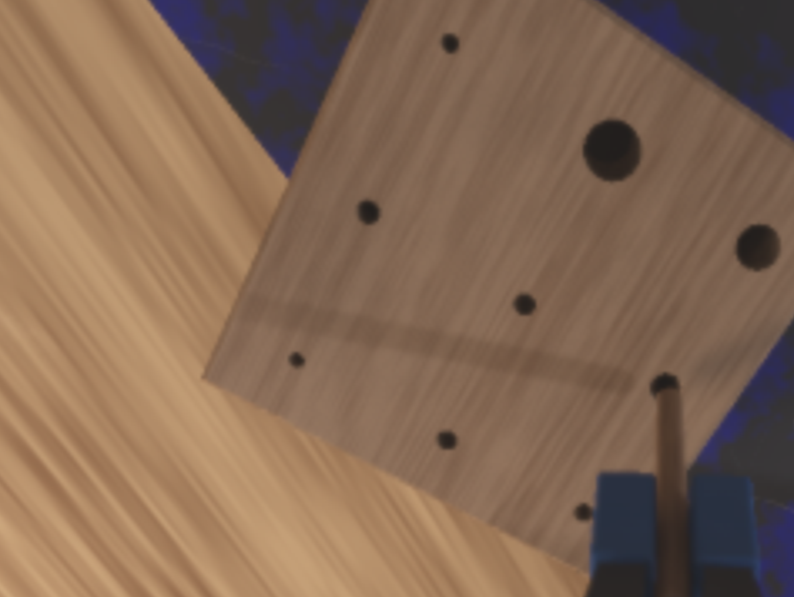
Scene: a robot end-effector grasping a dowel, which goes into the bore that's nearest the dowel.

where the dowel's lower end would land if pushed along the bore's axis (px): (667, 392)

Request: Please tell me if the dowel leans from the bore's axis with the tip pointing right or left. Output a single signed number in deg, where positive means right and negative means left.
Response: 6

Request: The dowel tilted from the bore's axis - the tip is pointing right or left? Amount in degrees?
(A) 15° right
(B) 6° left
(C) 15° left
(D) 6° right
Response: D
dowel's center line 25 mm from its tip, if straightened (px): (681, 446)
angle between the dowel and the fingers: 8°
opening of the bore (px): (665, 388)
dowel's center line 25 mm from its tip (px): (670, 457)

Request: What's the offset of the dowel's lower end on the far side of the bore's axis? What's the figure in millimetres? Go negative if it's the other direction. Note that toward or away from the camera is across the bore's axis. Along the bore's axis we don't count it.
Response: 1.0

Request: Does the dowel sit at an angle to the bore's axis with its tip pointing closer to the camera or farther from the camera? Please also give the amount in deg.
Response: 3° closer

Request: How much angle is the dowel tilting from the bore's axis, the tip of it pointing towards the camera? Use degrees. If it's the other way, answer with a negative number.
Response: 3
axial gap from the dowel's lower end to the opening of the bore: 4.4 mm
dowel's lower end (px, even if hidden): (669, 399)
